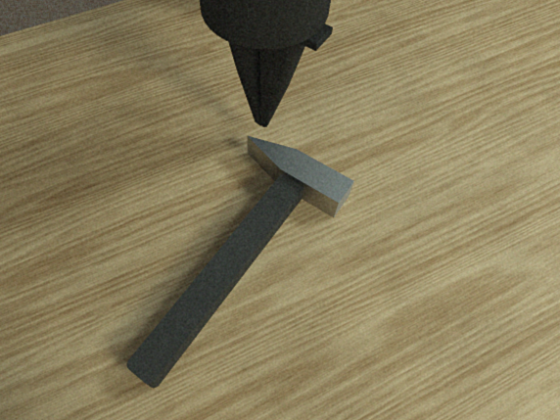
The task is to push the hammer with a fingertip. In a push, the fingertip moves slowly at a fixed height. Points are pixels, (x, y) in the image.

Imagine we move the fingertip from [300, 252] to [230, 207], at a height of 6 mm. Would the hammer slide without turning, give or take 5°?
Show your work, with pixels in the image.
In the image, it goes mostly left.
The center of mass is at [295, 186]. Projected to the push's height, it's at [294, 190].
The push's line passes below the center of mass.
Pushing left, below the center of mass, turns it clockwise.
Answer: No.
